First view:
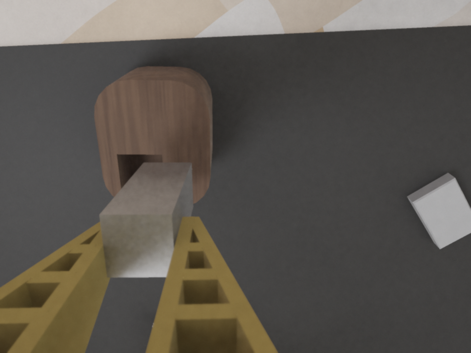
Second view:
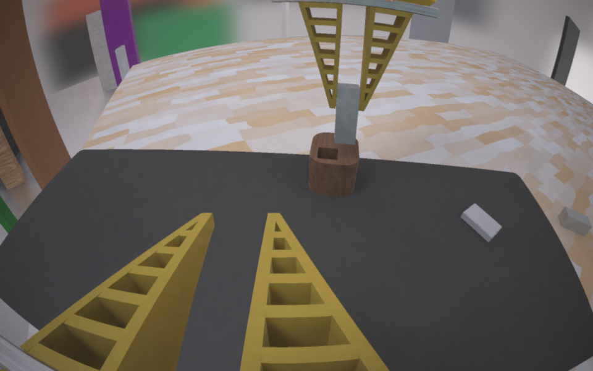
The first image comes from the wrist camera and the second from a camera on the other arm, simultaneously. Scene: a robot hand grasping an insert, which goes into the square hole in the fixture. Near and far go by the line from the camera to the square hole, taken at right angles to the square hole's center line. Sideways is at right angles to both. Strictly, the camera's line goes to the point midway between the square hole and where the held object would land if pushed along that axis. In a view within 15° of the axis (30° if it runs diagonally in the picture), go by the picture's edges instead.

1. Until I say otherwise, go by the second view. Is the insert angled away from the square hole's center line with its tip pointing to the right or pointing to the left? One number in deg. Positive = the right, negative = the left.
1

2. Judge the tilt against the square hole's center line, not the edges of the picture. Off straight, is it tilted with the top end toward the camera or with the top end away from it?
Top away

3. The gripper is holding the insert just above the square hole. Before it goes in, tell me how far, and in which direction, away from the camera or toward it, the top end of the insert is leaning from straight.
7 degrees, away from the camera

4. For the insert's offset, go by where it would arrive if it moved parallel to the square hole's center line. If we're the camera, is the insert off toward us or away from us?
away from us

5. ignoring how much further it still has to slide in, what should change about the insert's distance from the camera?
make it closer

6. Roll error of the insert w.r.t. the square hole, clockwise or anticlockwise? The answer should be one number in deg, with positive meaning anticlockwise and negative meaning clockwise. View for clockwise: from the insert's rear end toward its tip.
1

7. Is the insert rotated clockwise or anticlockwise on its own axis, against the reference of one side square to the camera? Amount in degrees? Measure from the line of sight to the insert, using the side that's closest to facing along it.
3° anticlockwise
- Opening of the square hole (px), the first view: (141, 174)
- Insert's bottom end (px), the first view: (169, 185)
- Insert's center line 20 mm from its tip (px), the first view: (156, 211)
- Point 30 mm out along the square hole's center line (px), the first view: (117, 222)
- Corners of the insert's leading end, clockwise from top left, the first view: (143, 162), (191, 162), (193, 206), (147, 206)
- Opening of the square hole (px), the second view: (327, 153)
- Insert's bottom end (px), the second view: (344, 139)
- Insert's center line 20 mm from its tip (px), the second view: (346, 112)
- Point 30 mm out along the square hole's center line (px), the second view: (330, 115)
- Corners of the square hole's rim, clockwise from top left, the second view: (318, 147), (338, 148), (337, 160), (316, 158)
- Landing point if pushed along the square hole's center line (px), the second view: (342, 153)
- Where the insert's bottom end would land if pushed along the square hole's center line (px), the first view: (173, 169)

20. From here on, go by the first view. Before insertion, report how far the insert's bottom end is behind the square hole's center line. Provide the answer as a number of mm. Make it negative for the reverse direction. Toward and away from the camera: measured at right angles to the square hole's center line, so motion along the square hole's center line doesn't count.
-6.1

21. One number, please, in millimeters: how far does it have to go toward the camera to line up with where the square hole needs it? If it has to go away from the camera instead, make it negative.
-6.1 mm
